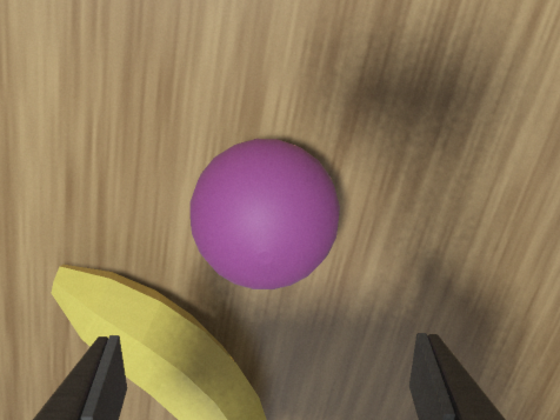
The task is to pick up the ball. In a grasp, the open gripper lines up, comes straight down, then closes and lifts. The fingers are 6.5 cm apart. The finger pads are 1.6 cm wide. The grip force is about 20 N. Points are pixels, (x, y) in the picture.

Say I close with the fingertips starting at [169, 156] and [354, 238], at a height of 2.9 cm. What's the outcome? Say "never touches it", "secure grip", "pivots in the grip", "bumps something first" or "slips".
secure grip
